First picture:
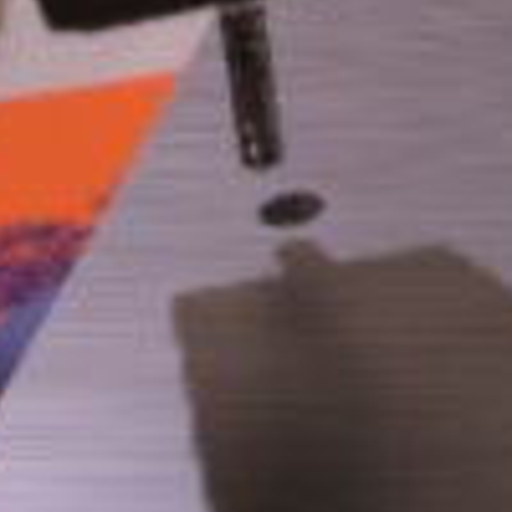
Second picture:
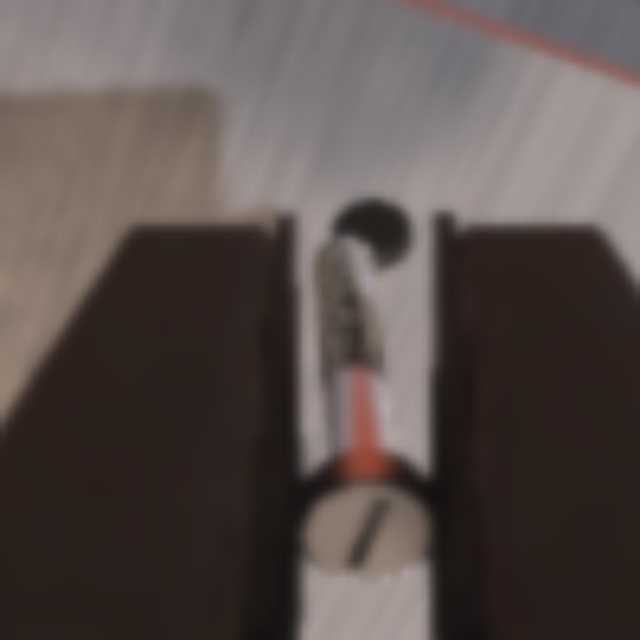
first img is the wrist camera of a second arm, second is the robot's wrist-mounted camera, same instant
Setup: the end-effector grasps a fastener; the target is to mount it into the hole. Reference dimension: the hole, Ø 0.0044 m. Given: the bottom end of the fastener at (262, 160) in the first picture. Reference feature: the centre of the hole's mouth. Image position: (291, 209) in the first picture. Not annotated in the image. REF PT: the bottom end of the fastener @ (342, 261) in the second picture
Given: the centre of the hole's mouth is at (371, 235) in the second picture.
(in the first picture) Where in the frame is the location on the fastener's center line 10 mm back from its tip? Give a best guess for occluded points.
(242, 16)
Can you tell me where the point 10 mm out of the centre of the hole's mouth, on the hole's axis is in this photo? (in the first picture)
(267, 72)
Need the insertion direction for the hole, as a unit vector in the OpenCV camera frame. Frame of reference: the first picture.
[0.13, 0.88, 0.46]
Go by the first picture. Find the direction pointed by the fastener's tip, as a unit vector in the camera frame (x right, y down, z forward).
[0.10, 0.90, 0.43]
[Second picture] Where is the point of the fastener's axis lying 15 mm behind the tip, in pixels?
(359, 450)
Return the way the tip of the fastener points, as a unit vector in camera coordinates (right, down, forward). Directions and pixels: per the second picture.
[-0.07, -0.62, 0.78]
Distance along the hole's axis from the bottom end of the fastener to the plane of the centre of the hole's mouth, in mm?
4.7 mm
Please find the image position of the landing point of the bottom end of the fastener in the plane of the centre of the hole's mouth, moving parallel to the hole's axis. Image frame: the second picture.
(341, 214)
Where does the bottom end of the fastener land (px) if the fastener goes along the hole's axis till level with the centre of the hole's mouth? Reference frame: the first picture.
(274, 225)
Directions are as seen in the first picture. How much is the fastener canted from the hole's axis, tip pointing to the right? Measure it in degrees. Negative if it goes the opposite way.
-2
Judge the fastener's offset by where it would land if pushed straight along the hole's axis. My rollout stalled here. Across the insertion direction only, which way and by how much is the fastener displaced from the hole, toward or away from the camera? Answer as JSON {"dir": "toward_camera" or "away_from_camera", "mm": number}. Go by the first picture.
{"dir": "toward_camera", "mm": 1.6}
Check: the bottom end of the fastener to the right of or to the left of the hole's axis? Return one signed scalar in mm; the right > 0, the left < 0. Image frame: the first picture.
-1.2
